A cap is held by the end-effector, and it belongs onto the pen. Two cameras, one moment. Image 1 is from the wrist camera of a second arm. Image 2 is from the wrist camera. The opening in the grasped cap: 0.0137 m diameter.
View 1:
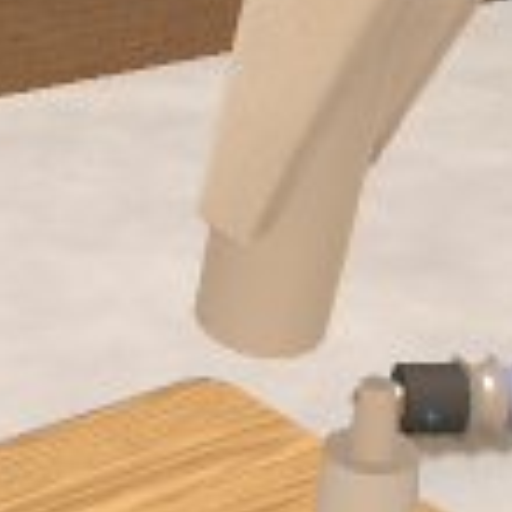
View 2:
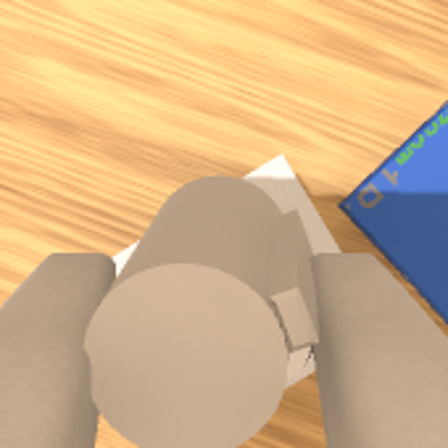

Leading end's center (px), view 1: (259, 320)
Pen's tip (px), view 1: (378, 383)
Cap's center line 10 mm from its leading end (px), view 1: (275, 250)
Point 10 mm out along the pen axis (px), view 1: (385, 308)
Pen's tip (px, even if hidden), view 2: (269, 350)
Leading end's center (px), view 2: (220, 244)
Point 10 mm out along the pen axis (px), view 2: (274, 361)
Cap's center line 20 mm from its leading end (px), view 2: (207, 287)
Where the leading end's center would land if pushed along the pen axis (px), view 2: (219, 241)
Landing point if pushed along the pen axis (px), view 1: (256, 372)
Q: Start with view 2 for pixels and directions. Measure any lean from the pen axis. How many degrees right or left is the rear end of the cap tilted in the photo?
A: 4° left.
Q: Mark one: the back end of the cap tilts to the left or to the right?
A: left
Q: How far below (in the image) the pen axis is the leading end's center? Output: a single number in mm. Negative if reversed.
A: -13.3
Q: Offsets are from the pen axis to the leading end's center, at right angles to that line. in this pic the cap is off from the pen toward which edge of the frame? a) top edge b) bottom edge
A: a
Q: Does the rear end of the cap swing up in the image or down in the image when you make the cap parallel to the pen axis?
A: Up
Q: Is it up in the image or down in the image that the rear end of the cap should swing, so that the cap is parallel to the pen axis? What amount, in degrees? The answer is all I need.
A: 10° up
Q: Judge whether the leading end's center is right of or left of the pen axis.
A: Left
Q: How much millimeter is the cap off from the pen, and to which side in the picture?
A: 6.2 mm to the left
